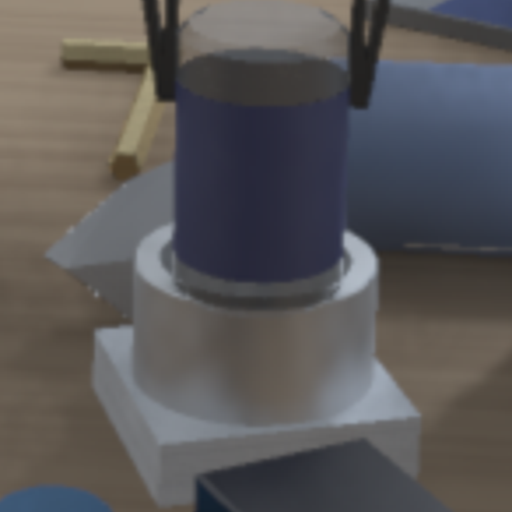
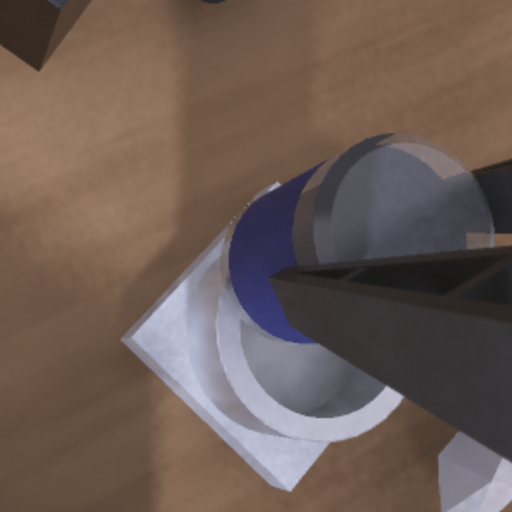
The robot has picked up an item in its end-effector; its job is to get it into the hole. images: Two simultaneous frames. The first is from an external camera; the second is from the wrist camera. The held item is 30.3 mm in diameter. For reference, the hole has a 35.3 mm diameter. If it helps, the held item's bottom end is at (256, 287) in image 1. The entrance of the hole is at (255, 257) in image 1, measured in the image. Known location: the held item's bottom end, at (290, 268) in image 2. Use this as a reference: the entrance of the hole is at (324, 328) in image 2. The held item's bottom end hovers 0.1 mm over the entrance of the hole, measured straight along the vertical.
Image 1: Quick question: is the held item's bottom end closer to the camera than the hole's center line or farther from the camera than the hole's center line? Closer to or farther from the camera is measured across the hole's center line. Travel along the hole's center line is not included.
closer
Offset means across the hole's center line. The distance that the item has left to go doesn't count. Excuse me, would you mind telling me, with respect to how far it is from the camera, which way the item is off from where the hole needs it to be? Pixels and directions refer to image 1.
Too near the camera
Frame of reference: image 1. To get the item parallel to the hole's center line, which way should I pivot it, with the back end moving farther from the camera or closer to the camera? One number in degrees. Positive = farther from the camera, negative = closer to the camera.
0.0
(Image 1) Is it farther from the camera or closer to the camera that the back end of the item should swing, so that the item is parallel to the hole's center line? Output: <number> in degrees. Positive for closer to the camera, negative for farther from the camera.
0.0
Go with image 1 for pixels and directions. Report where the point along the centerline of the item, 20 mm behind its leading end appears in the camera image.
(260, 181)
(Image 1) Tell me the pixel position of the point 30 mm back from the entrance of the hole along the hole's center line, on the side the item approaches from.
(260, 101)
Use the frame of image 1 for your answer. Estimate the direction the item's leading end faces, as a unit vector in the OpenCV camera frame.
[-0.02, 0.97, 0.24]
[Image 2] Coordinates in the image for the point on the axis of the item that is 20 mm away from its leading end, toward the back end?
(332, 255)
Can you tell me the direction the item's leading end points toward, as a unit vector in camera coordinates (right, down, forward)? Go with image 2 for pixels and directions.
[-0.31, 0.13, 0.94]
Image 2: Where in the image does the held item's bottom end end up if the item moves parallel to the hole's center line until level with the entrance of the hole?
(290, 268)
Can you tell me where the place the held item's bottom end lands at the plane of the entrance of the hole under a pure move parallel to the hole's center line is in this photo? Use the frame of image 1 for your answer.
(256, 288)
